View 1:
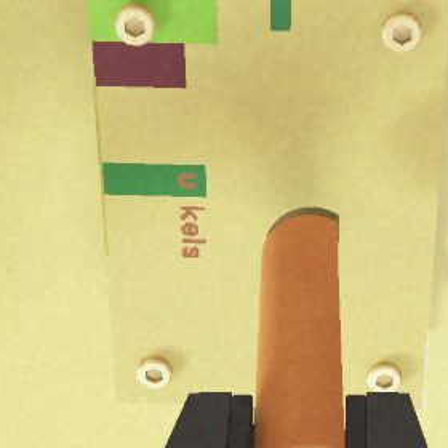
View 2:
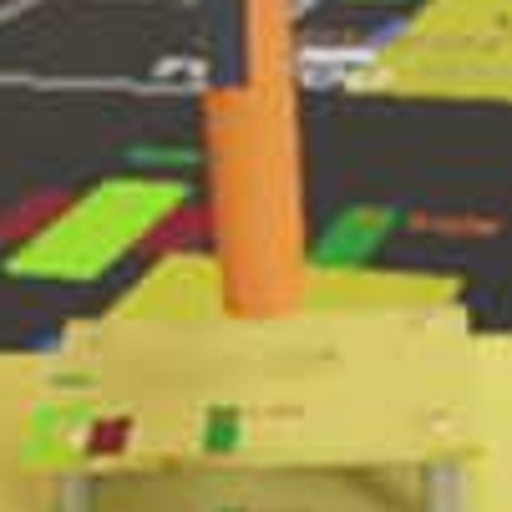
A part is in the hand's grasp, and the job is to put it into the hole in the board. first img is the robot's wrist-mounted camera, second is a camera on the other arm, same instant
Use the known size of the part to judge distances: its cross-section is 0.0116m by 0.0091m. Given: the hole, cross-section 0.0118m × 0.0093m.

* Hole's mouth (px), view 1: (311, 248)
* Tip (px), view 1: (309, 256)
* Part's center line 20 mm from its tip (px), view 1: (310, 348)
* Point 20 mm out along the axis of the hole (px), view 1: (308, 334)
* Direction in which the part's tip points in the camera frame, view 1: [-0.03, -0.60, 0.80]
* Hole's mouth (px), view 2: (295, 360)
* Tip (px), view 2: (263, 305)
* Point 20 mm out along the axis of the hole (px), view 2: (286, 229)
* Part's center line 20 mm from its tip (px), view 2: (254, 169)
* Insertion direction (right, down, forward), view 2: [0.07, 0.92, 0.38]
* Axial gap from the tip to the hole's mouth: 9 mm
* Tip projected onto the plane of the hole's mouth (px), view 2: (267, 361)
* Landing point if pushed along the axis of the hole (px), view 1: (311, 221)
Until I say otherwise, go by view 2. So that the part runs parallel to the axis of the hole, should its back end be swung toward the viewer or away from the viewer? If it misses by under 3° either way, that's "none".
none
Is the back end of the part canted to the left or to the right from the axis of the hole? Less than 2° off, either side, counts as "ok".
ok
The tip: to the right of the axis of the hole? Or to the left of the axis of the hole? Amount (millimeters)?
4 mm left
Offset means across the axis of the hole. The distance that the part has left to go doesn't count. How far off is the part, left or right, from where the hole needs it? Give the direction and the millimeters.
4 mm left
